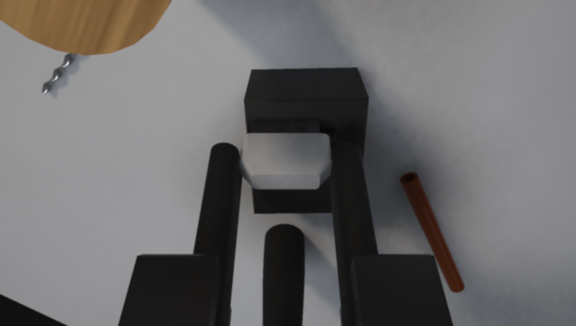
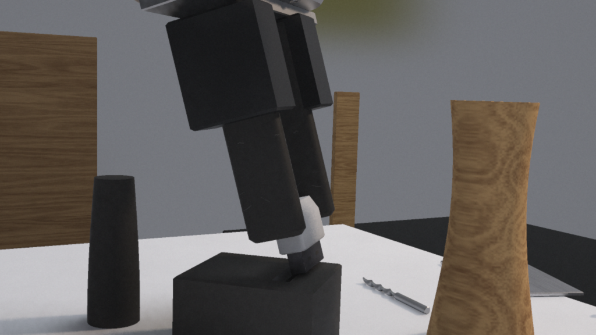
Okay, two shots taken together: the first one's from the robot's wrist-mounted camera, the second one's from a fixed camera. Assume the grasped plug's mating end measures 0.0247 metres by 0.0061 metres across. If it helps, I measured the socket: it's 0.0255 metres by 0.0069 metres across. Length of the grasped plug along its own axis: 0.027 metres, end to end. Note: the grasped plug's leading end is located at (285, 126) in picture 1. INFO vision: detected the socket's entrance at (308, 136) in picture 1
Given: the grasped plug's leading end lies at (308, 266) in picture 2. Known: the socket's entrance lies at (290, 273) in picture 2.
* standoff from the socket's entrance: 1.1 mm
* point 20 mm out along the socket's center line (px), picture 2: (291, 222)
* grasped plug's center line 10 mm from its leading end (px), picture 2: (302, 242)
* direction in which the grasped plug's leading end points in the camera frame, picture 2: [0.23, 0.97, 0.03]
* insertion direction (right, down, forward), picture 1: [0.02, -0.54, 0.84]
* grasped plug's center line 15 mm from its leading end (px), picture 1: (285, 155)
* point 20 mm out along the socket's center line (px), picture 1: (309, 164)
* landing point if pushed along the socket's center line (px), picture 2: (308, 269)
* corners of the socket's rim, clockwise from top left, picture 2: (271, 280), (291, 264), (307, 266), (289, 282)
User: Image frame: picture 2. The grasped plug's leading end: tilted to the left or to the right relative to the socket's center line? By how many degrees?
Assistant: 15° right
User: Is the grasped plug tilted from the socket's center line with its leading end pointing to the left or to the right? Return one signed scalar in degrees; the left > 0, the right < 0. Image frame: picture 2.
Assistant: -15
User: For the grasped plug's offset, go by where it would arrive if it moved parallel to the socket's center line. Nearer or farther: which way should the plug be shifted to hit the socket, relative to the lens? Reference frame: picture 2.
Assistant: Nearer
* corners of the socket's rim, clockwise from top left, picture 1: (274, 128), (341, 127), (341, 143), (275, 144)
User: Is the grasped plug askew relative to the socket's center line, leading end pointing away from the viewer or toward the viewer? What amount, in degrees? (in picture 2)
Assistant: 4° toward
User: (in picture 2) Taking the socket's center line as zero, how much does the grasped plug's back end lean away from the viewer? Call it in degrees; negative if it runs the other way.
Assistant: 4
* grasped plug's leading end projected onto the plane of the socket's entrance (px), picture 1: (285, 125)
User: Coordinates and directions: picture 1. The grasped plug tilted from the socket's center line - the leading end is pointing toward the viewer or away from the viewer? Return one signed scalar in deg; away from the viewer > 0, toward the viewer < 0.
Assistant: -15
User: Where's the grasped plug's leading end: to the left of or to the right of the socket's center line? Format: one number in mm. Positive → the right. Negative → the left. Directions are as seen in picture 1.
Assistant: -8.5
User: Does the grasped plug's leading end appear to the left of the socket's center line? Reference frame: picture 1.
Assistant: yes
